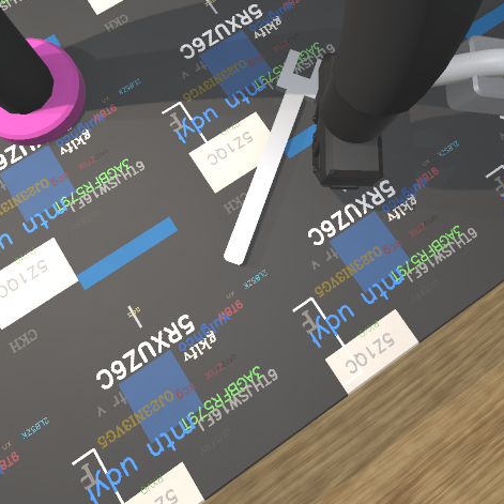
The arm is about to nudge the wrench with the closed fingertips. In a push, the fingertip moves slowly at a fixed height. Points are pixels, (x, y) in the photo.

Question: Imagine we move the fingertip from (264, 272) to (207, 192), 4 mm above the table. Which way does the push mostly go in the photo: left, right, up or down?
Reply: up

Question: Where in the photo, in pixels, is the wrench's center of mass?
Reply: (275, 145)

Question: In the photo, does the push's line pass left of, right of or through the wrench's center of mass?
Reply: Left of it

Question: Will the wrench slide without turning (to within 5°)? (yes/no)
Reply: no
